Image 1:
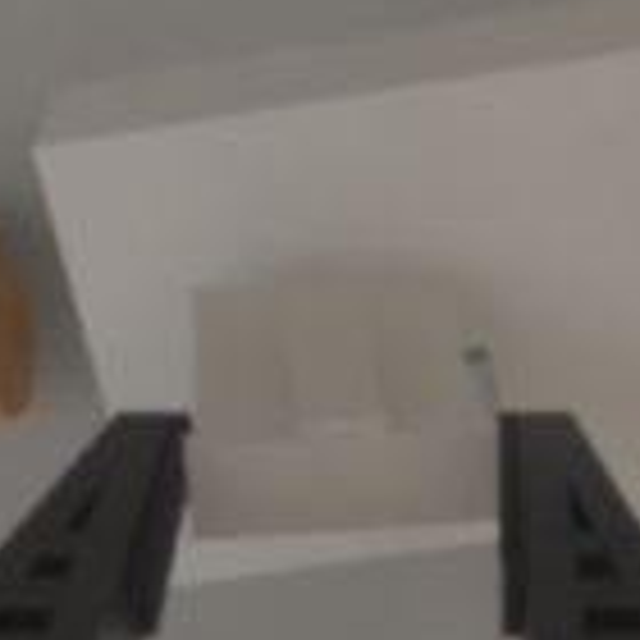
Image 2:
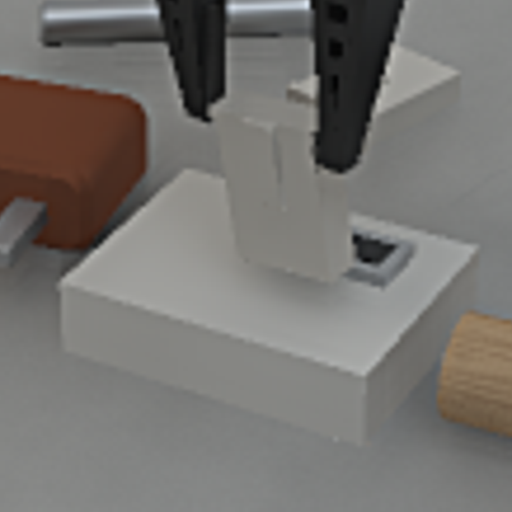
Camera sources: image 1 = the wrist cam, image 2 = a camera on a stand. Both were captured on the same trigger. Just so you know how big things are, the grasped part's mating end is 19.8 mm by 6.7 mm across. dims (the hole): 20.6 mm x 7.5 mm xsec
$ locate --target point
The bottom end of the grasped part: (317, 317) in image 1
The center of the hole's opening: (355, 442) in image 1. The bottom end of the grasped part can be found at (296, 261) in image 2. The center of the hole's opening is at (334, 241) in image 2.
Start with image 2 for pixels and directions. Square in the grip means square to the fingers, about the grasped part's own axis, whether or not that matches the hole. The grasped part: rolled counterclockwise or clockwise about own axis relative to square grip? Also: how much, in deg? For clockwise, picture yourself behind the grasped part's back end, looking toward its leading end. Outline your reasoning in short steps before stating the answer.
Across its leading end, its midline runs from (250, 248) to (344, 275)
Square in the fingers, that would run from (250, 248) to (344, 275)
So it's rolled about 0°
Answer: 0°
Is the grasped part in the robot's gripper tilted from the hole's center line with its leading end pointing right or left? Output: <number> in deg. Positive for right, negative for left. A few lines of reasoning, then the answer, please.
Leading end at (296, 261)
20 mm back along its center line: (280, 157)
If it were straight, that would be at (297, 158)
The difference has a component of 16.9 px left
At about 6.19 px/mm, that's 16.9 / 6.19 = 2.7 mm
Its back end leans asin(2.7 / 20) = 8° that way, so its leading end points right
Answer: +8
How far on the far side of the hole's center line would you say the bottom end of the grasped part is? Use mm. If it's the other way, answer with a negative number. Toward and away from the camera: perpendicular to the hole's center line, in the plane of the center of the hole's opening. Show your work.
Image 2: leading end at (296, 261), hole at (334, 241)
Image 1: leading end at (317, 317), hole at (355, 442)
Let g be the gap along the axis, d the offset away from image 2's camera, and s the offset to the right in image 2
s ≈ -6.3 mm
In image 2 it looks -3.6 mm out along the axis: 0.85 g + 0.53 d = -3.6
In image 1 it looks -3.9 mm across the axis (right is positive): 0.67 d - 0.74 s = -3.9
Solving: g = 3.7 mm, d = -12.8 mm
Answer: -12.8
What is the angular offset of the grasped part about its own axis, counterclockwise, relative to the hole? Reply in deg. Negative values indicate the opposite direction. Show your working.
Across its leading end, its midline runs from (250, 248) to (344, 275)
Matched to the hole, that would run from (244, 253) to (349, 270)
So it's rolled about 10° clockwise
Answer: -10
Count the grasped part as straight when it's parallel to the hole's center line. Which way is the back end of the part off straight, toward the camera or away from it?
Away from the camera, by 2°.
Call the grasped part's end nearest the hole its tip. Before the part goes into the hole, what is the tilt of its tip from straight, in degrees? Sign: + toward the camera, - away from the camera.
+2°
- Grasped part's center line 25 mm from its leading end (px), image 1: (340, 460)
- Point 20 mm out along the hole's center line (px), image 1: (343, 574)
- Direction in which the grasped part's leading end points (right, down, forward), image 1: [-0.13, -0.40, 0.91]
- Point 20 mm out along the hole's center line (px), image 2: (336, 139)
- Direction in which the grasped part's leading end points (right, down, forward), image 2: [0.19, 0.84, 0.50]
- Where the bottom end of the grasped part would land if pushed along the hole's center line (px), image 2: (296, 281)
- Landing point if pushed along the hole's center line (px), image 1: (320, 296)
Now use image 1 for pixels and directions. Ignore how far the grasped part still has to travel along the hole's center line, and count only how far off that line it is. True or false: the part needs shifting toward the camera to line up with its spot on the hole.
False
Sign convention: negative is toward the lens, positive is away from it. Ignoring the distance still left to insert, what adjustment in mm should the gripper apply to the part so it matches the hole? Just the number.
13.6
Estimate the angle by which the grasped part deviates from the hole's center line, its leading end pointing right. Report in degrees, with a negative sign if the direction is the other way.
-7
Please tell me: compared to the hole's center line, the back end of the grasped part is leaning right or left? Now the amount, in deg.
Right, 7°
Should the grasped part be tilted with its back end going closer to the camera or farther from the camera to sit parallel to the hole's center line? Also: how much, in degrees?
Farther, 4°
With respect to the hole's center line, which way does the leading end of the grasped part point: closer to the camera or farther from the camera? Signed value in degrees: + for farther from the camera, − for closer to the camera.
+4
